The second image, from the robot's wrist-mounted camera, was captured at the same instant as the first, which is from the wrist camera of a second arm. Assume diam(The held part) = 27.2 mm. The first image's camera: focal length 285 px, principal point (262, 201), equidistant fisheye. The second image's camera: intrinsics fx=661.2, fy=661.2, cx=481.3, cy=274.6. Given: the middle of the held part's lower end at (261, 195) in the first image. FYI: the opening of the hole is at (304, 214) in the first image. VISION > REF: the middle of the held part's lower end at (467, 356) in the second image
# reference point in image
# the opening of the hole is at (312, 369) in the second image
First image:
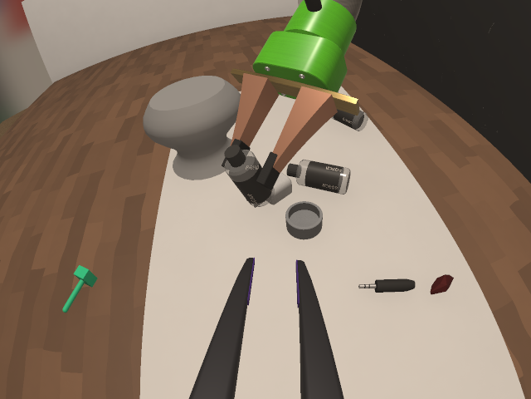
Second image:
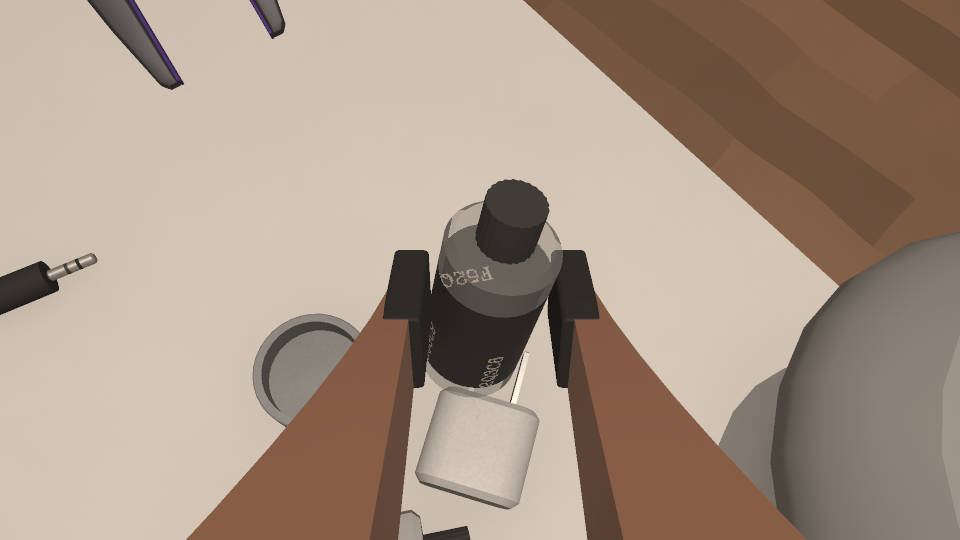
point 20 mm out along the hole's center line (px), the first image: (303, 199)
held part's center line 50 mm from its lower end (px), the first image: (239, 162)
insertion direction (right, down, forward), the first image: [0.12, 0.69, 0.71]
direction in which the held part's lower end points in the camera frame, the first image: [0.36, 0.52, 0.77]
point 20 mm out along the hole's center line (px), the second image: (299, 352)
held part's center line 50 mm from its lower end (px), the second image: (503, 245)
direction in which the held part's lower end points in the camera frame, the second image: [-0.18, 0.59, 0.79]
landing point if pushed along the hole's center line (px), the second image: (466, 361)
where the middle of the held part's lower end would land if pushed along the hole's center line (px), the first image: (262, 199)

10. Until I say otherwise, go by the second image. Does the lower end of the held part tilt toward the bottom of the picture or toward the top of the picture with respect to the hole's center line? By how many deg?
down, 16°

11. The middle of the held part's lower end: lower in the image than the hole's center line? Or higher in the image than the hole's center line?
higher

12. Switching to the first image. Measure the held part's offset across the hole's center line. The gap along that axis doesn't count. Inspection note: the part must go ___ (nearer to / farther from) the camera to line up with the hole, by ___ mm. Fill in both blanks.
Nearer to, 23.7 mm
